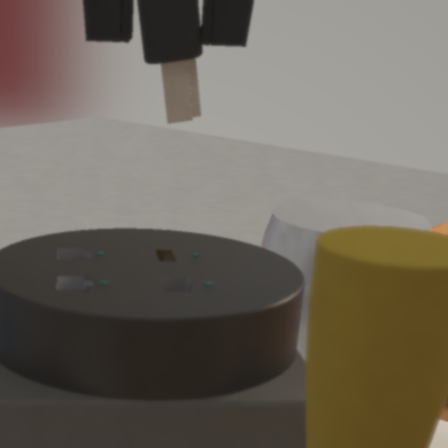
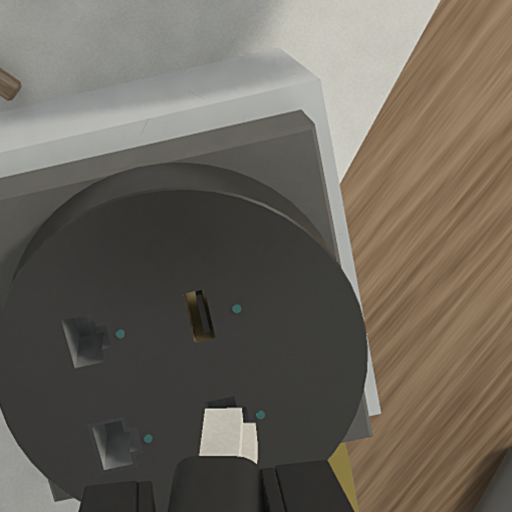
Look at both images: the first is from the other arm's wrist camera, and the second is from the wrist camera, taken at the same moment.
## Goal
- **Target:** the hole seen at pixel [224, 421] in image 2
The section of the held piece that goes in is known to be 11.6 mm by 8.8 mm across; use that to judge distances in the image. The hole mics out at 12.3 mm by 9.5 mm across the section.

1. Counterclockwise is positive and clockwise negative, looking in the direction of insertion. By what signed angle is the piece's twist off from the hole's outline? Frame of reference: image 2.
-6°
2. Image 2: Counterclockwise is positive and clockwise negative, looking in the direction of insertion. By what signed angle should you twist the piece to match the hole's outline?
+6°
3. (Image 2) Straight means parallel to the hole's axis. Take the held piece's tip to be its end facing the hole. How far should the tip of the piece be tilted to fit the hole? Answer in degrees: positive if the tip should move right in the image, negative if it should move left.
-10°
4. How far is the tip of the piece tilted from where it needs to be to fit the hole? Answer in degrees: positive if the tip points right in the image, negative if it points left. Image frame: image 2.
+10°
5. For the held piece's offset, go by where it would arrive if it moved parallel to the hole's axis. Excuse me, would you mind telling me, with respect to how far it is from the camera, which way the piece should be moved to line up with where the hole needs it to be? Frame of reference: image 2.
Farther from the camera
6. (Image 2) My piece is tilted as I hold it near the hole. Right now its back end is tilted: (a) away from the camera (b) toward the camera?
a
